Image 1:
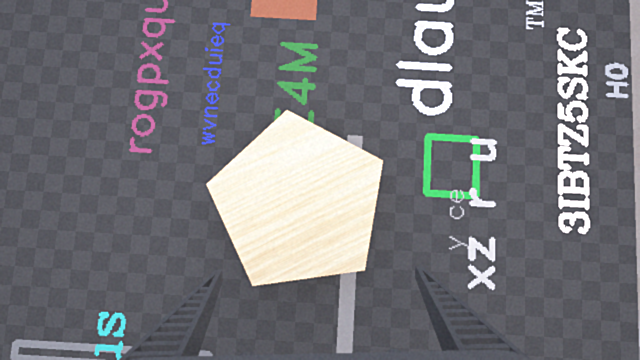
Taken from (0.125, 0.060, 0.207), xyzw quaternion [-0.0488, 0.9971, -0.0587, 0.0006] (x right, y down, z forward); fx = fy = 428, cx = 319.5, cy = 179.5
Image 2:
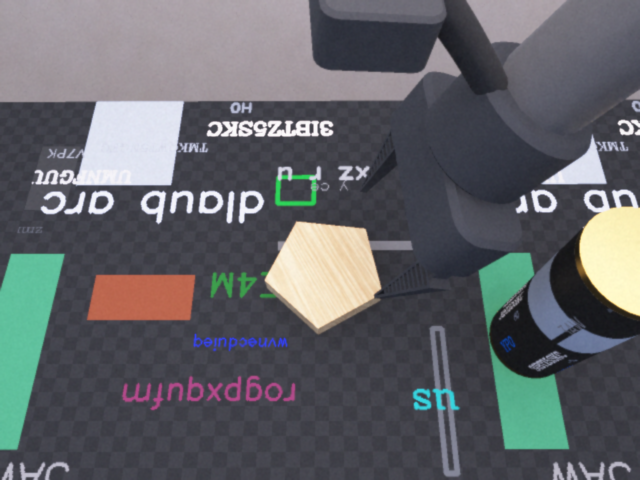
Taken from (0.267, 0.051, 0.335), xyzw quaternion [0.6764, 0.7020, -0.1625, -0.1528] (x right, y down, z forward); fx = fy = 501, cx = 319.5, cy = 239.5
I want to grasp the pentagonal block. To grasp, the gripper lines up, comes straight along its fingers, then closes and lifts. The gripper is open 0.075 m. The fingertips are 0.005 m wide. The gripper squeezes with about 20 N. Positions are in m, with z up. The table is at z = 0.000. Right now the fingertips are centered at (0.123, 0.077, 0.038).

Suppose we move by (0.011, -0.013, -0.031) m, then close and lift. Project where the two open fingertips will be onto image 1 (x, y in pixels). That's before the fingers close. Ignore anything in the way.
(216, 237) and (377, 234)

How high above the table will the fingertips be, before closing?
0.006 m

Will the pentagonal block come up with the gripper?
Yes

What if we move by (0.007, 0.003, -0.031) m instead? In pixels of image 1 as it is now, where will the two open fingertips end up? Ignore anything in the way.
(222, 272) and (385, 269)

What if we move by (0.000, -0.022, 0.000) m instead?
(229, 219) and (418, 215)
